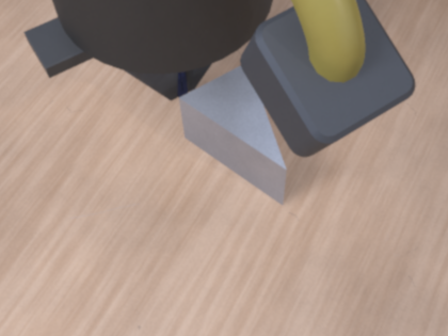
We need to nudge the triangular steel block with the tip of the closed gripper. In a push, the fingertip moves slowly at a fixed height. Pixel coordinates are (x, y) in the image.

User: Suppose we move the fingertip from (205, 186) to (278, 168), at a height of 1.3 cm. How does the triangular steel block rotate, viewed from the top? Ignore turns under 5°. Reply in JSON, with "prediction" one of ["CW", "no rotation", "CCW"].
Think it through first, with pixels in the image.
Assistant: In the image, it goes mostly right.
The center of mass is at (237, 128).
The push's line passes below the center of mass.
Pushing right, below the center of mass, turns it counterclockwise.
Answer: {"prediction": "CCW"}
